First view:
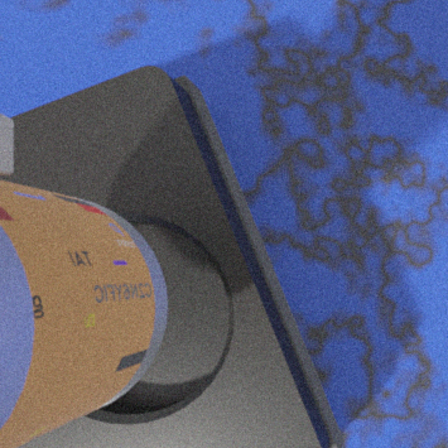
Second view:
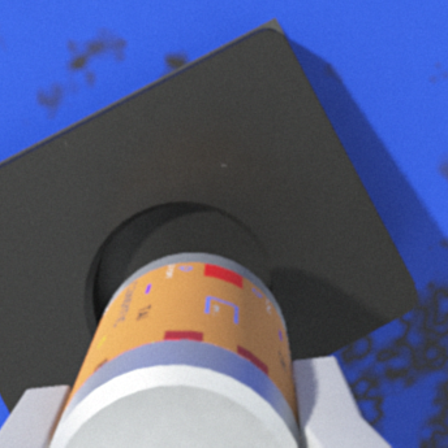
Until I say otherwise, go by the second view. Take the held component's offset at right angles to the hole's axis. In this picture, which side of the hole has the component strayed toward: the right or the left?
It has strayed toward the right.
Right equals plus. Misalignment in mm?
5 mm
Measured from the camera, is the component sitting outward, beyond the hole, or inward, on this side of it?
Inward
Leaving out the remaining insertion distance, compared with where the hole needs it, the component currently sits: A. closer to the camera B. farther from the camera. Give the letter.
A
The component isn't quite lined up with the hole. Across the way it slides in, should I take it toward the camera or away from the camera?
away
